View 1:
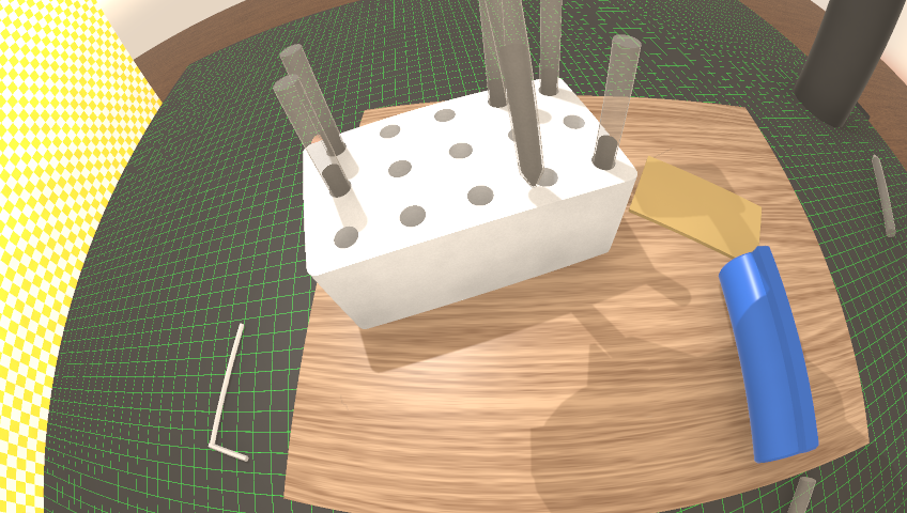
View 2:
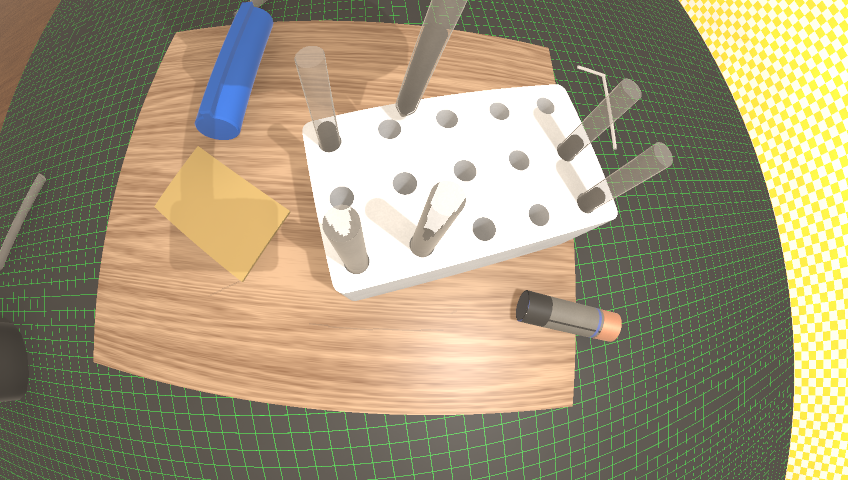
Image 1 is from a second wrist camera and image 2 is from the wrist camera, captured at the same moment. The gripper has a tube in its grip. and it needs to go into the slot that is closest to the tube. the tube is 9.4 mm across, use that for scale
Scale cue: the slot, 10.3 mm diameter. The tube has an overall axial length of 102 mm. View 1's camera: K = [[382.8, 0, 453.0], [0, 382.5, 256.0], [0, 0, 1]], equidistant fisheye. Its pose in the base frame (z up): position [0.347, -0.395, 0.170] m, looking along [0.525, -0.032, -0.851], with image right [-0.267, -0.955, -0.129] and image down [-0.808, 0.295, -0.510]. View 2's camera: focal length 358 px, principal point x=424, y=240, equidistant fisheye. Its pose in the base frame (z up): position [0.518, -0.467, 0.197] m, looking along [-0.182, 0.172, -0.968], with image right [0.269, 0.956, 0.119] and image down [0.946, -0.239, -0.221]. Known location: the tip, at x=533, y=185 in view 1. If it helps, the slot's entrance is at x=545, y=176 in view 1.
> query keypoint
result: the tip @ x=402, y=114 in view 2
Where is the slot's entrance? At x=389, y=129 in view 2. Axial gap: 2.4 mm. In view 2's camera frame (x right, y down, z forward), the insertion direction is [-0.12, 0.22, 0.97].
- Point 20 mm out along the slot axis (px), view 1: x=548, y=139
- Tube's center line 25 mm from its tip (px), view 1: x=526, y=134
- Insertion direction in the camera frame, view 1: [0.13, 0.51, 0.85]
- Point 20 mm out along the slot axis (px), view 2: x=391, y=104
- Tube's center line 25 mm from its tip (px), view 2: x=414, y=84
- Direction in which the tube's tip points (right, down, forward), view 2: [-0.23, 0.16, 0.96]
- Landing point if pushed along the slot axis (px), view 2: x=402, y=117
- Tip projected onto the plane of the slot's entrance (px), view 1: x=533, y=189
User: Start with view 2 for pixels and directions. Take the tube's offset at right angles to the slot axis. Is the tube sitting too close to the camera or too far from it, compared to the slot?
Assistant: Too far
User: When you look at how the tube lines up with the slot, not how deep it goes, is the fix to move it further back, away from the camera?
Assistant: No
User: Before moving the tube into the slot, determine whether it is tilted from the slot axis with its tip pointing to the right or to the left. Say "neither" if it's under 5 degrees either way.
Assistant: Left
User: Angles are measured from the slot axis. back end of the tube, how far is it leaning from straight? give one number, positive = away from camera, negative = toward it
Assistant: -3°
